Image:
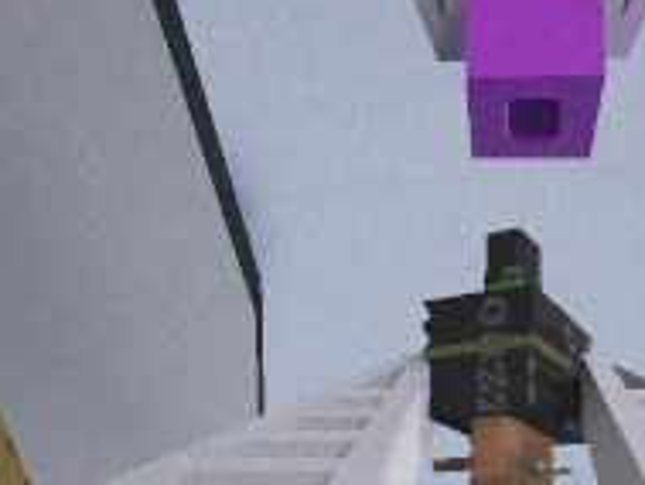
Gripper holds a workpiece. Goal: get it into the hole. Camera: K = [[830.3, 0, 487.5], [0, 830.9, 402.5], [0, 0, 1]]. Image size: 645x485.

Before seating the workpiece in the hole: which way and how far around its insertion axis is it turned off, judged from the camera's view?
counterclockwise 24°
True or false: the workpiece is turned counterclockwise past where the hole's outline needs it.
True
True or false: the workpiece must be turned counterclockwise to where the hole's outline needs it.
False
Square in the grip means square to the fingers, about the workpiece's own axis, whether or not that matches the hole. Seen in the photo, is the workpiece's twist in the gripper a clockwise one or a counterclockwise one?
It's a counterclockwise twist.
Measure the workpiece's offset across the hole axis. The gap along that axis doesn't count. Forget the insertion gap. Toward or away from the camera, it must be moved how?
Toward the camera
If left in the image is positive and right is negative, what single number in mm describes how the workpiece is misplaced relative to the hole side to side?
+3 mm
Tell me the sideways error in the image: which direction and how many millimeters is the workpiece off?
Left, 3 mm
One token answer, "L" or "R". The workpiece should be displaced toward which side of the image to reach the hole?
R
